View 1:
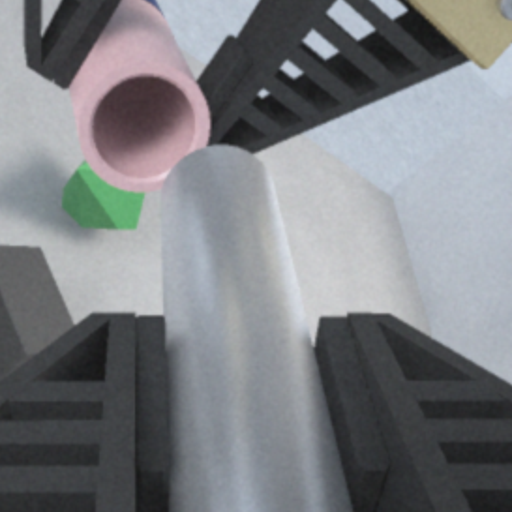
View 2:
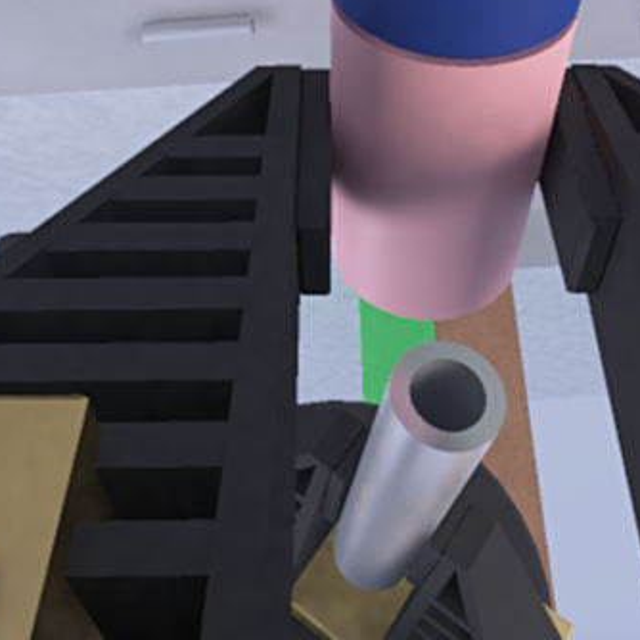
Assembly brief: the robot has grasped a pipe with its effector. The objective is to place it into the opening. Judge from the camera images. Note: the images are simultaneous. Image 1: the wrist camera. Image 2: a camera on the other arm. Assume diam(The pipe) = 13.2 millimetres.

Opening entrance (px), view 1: (144, 130)
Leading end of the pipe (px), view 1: (217, 200)
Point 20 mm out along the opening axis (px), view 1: (169, 204)
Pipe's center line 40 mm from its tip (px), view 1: (250, 451)
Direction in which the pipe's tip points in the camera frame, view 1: [-0.03, -0.70, 0.71]
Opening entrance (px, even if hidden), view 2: (424, 243)
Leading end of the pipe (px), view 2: (448, 394)
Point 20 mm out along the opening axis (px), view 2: (411, 358)
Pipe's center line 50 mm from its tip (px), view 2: (379, 534)
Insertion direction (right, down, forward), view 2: [0.01, -0.71, -0.71]
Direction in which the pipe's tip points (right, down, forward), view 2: [0.13, -0.64, -0.76]
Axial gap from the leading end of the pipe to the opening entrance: 21 mm
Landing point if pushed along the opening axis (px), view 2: (469, 274)
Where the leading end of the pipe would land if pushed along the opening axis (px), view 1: (184, 122)
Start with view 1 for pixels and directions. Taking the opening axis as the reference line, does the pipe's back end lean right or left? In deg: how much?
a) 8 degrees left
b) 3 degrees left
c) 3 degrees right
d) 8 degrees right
a
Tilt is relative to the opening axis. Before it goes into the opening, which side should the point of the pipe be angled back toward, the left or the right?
It should be angled back toward the left.
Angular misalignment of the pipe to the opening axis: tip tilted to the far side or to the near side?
Far side
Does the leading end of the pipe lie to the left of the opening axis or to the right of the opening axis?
Right
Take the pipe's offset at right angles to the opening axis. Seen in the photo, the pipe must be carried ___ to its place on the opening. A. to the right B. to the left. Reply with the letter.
B
